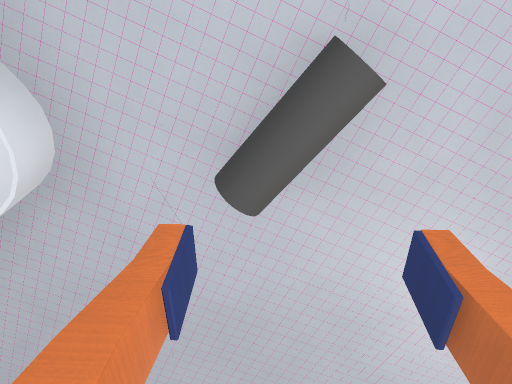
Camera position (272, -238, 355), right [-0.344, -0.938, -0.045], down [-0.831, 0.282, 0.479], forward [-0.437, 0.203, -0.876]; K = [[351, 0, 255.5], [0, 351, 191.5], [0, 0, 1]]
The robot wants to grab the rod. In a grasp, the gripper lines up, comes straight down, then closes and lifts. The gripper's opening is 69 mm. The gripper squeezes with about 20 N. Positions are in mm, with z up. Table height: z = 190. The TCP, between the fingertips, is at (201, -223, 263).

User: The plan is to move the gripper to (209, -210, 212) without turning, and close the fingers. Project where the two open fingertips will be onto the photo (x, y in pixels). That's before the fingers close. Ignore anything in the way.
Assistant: (183, 173) and (335, 175)

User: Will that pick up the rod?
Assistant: No.

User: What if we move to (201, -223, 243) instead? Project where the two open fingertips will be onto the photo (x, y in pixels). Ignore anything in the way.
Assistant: (206, 215) and (389, 219)
